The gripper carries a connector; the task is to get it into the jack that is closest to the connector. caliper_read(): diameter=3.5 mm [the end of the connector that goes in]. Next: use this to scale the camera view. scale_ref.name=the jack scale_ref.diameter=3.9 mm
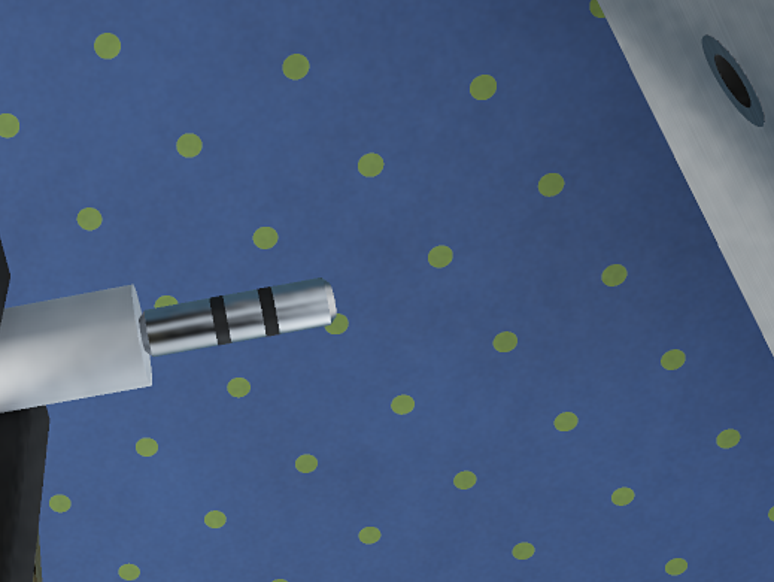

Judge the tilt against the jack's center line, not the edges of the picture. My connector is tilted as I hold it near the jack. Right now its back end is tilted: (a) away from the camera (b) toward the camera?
b

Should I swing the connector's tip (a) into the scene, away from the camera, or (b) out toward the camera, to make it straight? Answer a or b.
b

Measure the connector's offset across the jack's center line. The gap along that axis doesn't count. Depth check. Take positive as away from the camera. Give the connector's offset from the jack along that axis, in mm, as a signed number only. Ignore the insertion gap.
+3.5

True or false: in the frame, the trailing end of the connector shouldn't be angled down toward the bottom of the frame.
False
